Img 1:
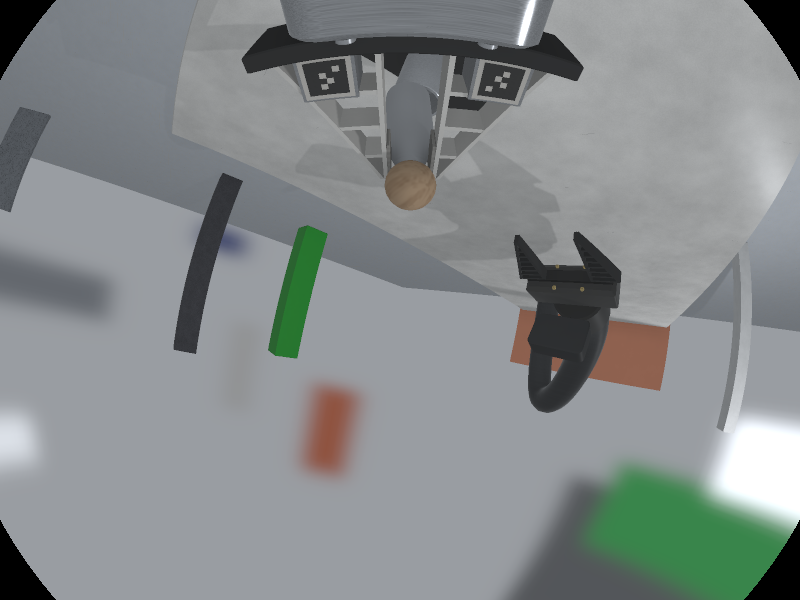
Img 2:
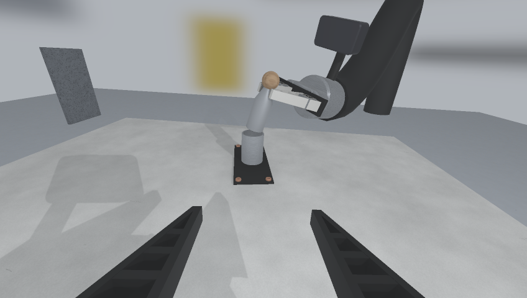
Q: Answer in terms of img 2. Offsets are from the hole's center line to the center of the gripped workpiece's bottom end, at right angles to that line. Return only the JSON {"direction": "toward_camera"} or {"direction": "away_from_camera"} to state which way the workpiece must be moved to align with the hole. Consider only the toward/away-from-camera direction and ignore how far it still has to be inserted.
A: {"direction": "toward_camera"}
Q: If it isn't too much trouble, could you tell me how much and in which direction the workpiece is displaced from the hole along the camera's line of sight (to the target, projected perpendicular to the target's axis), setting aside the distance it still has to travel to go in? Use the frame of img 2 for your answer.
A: 6.6 mm away from the camera
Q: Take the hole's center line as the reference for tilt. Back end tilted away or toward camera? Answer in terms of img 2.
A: toward
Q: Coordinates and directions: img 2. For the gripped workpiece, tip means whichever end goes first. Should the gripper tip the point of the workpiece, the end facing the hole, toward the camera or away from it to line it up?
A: Toward the camera
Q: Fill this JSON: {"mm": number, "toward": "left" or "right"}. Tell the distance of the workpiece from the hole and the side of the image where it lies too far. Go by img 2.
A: {"mm": 1.6, "toward": "right"}
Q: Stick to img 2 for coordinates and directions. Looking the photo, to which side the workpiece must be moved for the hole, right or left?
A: Left
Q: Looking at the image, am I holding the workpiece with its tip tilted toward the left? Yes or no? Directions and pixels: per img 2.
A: Yes
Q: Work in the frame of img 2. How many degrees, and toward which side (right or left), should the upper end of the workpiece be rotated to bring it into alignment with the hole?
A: 16° to the left
